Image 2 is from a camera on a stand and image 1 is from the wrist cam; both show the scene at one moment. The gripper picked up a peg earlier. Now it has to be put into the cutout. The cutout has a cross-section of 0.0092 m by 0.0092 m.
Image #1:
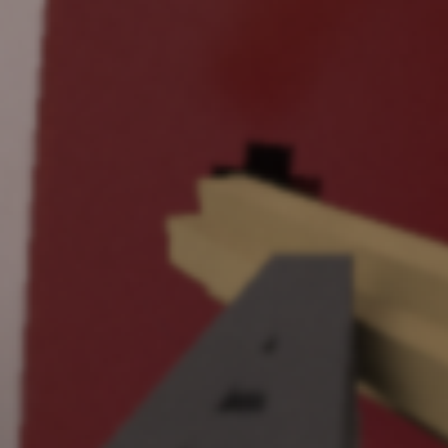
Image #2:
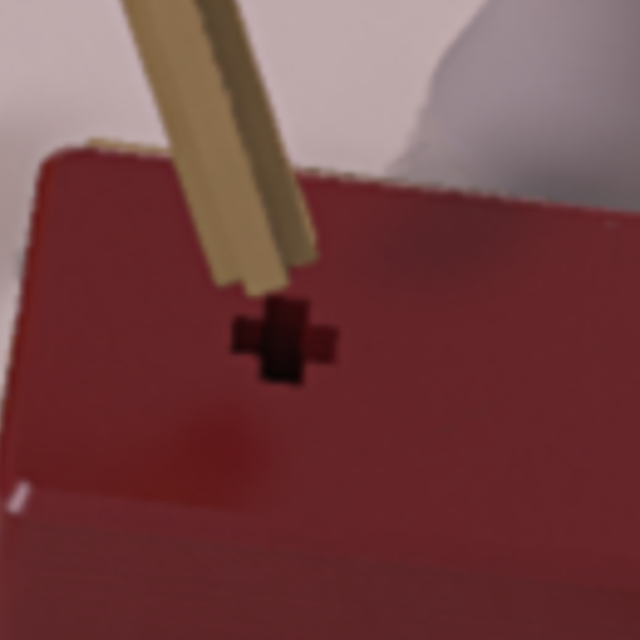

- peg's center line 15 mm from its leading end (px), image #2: (219, 119)
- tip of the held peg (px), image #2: (267, 265)

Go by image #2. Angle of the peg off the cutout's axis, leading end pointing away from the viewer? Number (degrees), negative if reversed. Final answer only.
-14

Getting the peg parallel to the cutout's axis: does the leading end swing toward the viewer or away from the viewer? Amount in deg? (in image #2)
14° away
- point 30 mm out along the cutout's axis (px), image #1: (239, 385)

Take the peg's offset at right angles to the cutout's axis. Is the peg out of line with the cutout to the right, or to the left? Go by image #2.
left

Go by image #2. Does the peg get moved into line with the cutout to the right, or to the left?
right

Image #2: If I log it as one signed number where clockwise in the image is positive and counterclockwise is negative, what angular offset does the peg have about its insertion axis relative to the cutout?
-8°

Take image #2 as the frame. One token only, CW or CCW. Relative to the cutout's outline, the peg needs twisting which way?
CW
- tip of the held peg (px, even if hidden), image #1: (224, 234)
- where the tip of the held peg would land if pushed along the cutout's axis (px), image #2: (250, 360)
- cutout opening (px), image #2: (284, 340)
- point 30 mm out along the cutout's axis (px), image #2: (326, 118)

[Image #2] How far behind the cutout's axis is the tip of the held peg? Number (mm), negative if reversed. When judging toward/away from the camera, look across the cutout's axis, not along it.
-2.7

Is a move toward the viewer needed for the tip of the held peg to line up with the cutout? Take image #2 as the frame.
no
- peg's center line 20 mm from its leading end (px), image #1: (290, 267)
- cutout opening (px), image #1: (264, 192)

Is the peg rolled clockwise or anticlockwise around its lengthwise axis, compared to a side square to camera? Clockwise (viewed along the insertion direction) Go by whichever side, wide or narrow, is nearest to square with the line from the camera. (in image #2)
clockwise

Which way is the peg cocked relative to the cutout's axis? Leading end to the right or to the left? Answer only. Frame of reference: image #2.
right

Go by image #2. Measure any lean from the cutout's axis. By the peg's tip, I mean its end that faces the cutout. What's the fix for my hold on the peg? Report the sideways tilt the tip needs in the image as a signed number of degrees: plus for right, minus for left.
-24°
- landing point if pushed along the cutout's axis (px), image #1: (237, 159)

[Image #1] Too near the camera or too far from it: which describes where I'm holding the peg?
Too near the camera.

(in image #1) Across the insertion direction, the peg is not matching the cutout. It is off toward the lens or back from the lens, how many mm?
Toward the lens, 2.7 mm.

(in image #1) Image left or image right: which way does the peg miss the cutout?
Image left
